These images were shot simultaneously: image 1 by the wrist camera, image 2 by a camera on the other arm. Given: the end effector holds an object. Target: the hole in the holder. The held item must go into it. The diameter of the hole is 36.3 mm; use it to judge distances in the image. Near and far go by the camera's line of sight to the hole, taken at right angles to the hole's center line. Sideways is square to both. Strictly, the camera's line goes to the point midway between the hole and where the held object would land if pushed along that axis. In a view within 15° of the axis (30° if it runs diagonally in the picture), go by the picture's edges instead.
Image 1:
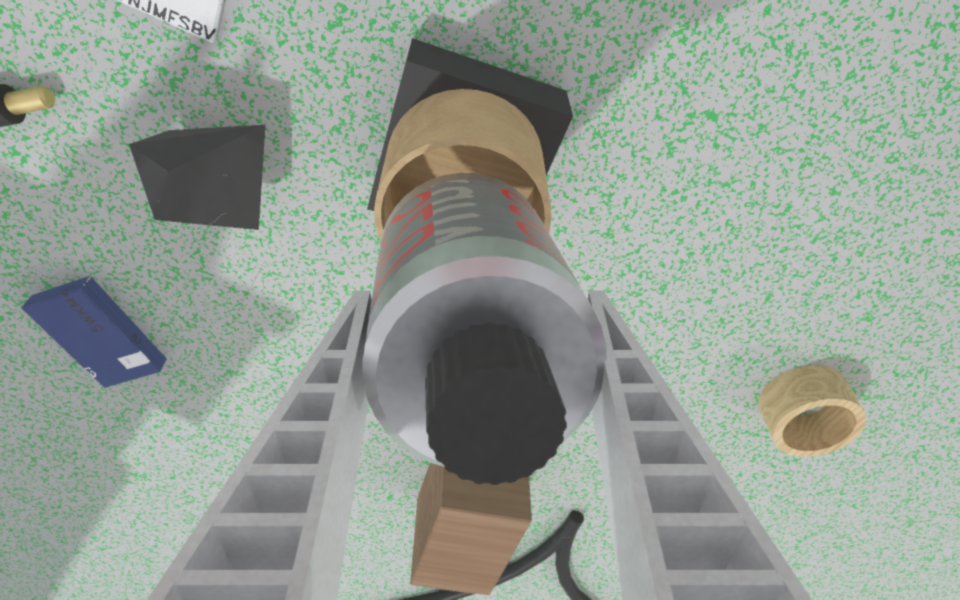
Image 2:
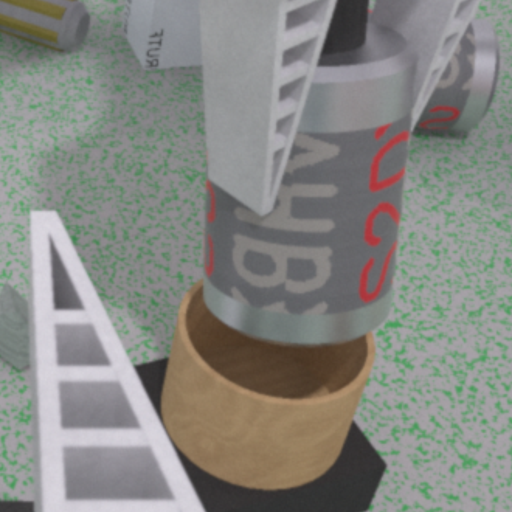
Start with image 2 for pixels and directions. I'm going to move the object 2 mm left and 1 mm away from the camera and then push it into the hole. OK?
Not yet. Swing the object's back end 11° right and 12° toward the camera, pivoting on its leading end. Then make that move, and push it straight in.
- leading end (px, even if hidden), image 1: (463, 252)
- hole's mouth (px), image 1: (462, 220)
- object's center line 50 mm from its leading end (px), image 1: (485, 368)
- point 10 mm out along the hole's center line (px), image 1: (462, 246)
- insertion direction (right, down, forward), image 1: [0.00, -0.63, 0.77]
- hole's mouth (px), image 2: (275, 330)
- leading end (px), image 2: (294, 305)
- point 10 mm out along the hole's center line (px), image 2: (285, 294)
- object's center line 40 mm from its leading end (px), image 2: (307, 110)
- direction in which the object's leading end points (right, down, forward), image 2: [0.06, 0.90, 0.43]
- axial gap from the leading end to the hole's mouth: 9 mm
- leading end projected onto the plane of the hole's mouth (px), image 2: (285, 336)
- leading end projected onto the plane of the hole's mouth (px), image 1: (464, 229)

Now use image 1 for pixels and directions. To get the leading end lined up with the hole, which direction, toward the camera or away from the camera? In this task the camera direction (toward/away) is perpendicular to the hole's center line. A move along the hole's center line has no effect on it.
toward

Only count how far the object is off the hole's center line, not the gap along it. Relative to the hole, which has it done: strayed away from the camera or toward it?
away
